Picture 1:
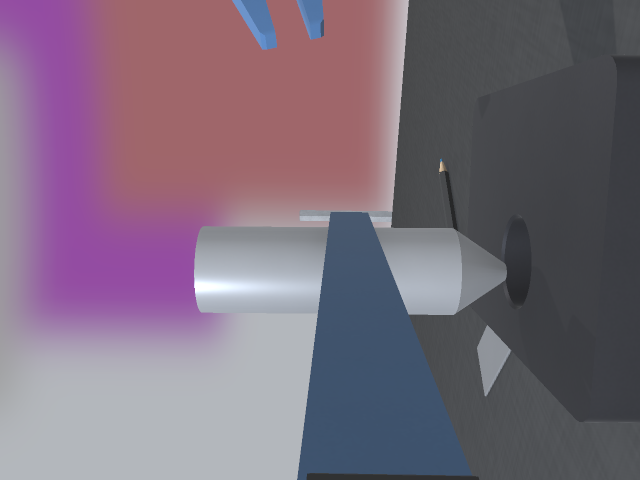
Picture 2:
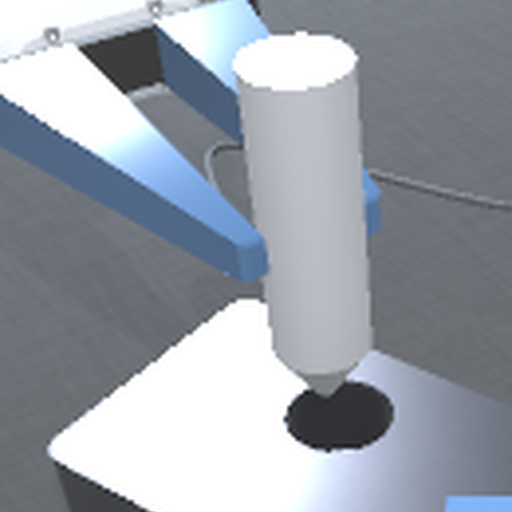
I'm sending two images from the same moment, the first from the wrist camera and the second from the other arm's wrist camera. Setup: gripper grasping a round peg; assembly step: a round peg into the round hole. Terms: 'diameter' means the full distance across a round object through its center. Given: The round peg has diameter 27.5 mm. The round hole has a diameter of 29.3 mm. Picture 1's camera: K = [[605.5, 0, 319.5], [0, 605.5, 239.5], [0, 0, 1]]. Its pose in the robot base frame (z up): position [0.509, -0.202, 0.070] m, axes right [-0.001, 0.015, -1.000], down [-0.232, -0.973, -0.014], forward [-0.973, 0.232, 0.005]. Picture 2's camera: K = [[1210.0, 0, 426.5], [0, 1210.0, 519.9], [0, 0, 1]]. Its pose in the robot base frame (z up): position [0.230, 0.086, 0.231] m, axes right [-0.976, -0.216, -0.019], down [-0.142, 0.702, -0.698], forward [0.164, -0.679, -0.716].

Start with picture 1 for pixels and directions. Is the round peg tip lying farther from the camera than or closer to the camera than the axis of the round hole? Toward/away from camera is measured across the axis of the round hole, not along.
closer
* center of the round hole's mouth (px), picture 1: [515, 261]
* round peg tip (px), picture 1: [504, 271]
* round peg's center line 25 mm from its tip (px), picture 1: [425, 271]
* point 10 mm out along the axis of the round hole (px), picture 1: [484, 261]
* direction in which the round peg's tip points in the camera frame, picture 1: [1.00, 0.01, -0.01]
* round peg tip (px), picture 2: [325, 389]
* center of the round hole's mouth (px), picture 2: [339, 415]
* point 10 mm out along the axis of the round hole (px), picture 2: [336, 387]
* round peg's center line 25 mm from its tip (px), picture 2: [319, 316]
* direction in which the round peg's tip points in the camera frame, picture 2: [0.01, 0.70, 0.71]
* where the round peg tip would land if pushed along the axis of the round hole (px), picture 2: [327, 403]
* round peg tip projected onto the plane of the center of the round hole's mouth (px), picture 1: [520, 272]
